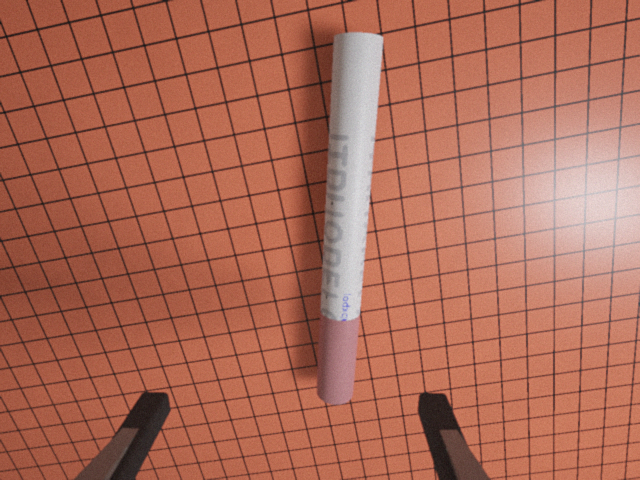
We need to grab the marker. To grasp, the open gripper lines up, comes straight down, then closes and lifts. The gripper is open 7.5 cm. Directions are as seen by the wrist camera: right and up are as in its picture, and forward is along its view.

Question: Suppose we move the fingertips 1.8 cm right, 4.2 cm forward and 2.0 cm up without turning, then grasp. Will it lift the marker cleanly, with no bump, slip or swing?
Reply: Yes.
